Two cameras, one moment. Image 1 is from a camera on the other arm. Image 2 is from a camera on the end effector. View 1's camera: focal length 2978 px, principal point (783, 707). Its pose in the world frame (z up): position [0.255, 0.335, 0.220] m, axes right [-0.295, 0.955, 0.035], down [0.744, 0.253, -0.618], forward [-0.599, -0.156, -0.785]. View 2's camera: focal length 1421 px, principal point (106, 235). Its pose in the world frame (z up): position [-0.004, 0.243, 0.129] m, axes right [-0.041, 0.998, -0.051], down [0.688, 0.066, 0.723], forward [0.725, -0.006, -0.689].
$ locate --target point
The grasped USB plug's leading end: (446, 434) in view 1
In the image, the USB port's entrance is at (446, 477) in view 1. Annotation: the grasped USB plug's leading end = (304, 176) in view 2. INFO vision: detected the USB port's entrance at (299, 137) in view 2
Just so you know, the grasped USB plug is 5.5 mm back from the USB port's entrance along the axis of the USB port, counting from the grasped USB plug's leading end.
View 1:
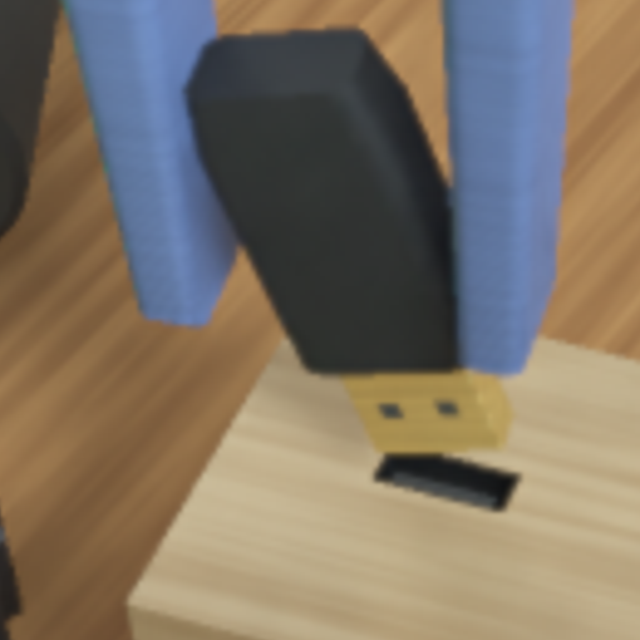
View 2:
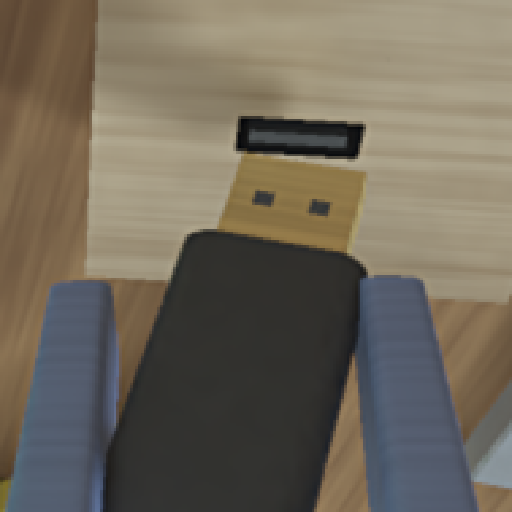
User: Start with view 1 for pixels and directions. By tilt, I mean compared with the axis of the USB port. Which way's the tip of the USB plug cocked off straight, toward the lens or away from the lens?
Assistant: Toward
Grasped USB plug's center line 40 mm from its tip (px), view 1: (285, 86)
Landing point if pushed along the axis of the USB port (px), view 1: (449, 477)
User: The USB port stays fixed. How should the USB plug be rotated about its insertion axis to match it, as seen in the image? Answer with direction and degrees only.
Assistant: clockwise 7 degrees
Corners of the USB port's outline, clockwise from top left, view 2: (238, 114), (366, 123), (358, 160), (233, 152)
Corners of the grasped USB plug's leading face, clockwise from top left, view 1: (389, 417), (516, 414), (504, 452), (376, 455)
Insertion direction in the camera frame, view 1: [-0.04, 0.62, 0.79]
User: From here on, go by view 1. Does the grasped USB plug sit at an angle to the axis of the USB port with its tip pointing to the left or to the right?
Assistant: Right
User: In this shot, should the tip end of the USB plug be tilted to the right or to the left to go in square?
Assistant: It should be tilted to the left.
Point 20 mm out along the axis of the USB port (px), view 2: (308, 288)
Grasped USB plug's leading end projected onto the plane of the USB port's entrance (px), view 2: (301, 137)
